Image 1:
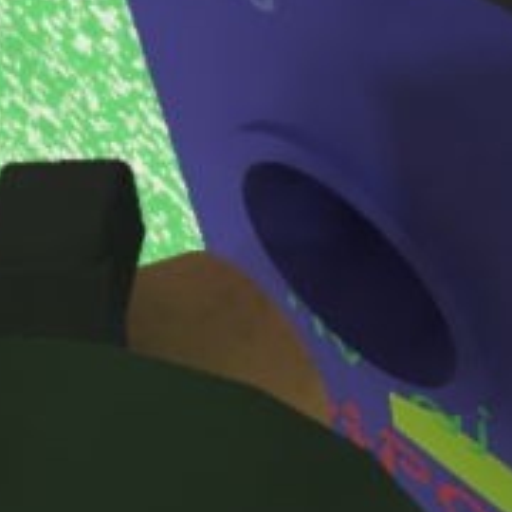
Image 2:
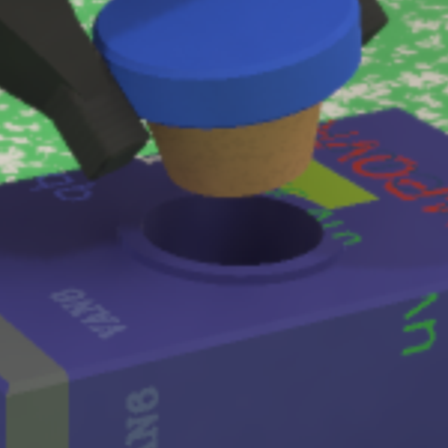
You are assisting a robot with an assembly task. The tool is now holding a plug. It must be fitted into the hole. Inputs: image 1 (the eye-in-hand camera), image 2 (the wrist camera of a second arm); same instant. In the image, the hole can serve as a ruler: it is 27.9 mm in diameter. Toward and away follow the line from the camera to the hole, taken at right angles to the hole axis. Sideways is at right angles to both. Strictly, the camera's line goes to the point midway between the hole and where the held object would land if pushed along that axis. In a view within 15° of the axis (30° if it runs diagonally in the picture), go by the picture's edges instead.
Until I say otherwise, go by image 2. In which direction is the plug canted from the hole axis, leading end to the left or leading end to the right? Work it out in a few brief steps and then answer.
Leading end at (238, 159)
20 mm back along its center line: (226, 39)
If it were straight, that would be at (245, 32)
The difference has a component of 18.2 px to the left
At about 6.88 px/mm, that's 18.2 / 6.88 = 2.6 mm
Its back end leans asin(2.6 / 20) = 7° that way, so its leading end points to the right
So: right
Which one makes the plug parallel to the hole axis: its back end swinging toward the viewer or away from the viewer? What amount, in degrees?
8° away
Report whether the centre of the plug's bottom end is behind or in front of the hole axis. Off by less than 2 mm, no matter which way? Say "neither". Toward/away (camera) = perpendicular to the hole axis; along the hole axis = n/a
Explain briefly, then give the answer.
Image 2: leading end at (238, 159), hole at (232, 228)
Image 1: leading end at (249, 354), hole at (345, 279)
Let g be the gap along the axis, d the offset away from image 2's camera, and s the offset to the right in image 2
s ≈ 0.5 mm
In image 2 it looks 10.2 mm out along the axis: 0.92 g + 0.4 d = 10.2
In image 1 it looks -0.9 mm across the axis (down is positive): 1.0 d - 0.09 s = -0.9
Solving: g = 11.5 mm, d = -0.9 mm
So: neither
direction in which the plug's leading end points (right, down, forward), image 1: [0.67, -0.44, 0.60]
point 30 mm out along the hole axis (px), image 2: (241, 40)
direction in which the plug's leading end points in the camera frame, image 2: [0.13, 0.83, 0.54]
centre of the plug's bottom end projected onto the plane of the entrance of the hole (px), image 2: (235, 230)
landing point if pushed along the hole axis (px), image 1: (337, 273)
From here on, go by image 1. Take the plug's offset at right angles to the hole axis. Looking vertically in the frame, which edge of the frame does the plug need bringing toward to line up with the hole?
The bottom edge
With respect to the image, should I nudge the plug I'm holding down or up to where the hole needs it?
down
